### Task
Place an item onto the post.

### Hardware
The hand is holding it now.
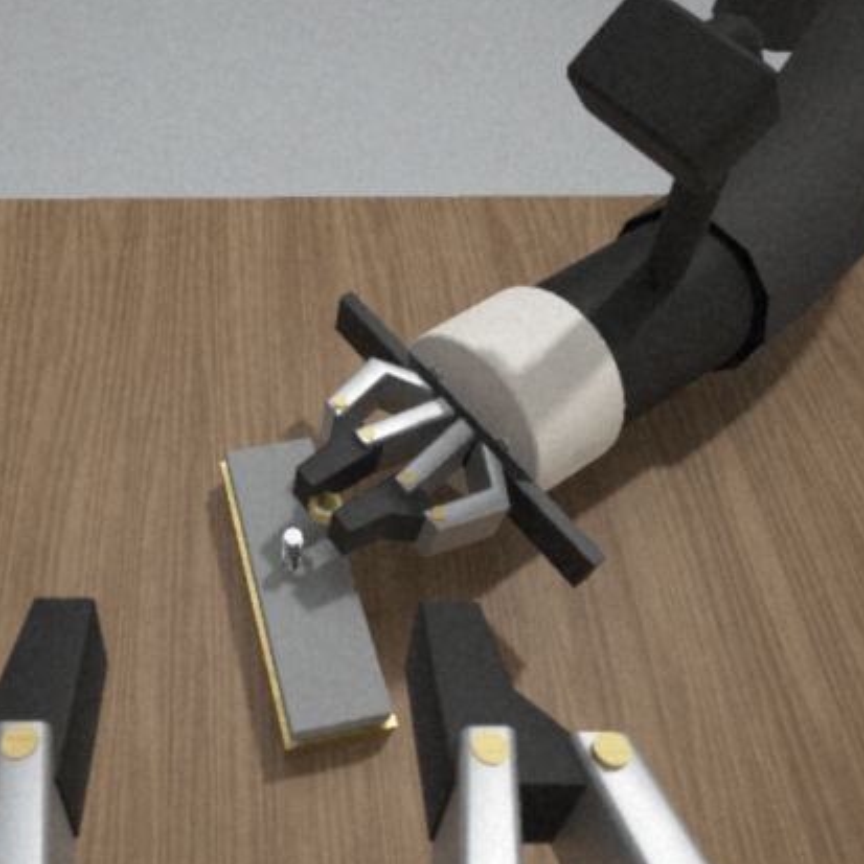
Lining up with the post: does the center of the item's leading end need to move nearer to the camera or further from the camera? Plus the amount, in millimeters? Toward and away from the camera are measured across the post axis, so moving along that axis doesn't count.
8.9 mm nearer
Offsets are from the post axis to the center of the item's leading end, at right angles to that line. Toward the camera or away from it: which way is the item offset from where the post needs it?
Away
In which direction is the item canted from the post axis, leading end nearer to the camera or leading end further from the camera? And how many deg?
Unclear from this view: somewhere between 31° nearer and 2° further. I'd look again from closer, or from another side.
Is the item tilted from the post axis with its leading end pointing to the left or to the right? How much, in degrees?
Can't tell exactly from this view: somewhere between 10° left and 22° right. I'd look again from closer, or from another side.
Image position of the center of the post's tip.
x=293, y=536
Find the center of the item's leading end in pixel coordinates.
x=324, y=512
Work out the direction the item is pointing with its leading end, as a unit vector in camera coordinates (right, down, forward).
[-0.05, 0.60, 0.79]
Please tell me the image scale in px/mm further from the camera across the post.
2.7
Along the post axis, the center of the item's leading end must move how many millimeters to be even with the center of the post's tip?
2.0 mm
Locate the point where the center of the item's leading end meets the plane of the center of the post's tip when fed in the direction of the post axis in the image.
x=324, y=515
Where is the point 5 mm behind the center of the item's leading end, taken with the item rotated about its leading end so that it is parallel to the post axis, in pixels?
x=326, y=505
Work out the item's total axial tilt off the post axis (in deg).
7
